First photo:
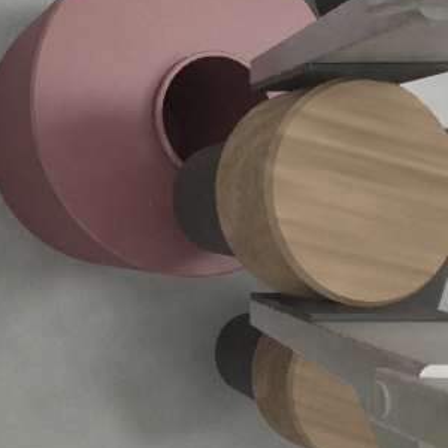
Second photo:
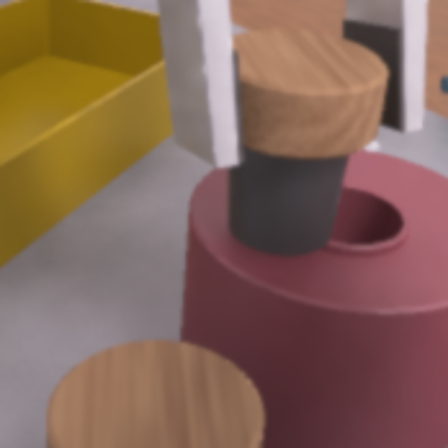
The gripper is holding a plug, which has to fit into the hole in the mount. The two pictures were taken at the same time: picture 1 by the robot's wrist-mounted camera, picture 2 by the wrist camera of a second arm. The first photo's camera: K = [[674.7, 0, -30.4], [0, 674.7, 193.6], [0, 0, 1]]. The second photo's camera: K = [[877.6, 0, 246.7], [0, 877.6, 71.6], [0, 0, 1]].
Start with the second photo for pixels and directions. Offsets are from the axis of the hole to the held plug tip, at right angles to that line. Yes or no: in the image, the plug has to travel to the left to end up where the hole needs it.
No

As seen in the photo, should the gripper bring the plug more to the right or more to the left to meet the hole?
It should bring it more to the right.

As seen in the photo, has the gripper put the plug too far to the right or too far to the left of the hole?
It has put it too far to the left.

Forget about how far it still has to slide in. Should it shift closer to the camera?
No

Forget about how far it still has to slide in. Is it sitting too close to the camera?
Yes
